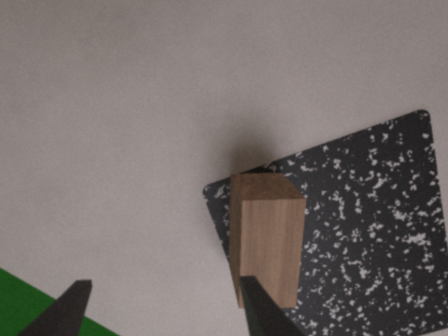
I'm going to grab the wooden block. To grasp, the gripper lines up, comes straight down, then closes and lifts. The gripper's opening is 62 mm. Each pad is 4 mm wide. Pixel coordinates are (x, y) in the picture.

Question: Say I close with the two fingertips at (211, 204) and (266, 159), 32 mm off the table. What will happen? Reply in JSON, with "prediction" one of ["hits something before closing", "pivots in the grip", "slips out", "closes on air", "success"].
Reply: {"prediction": "slips out"}
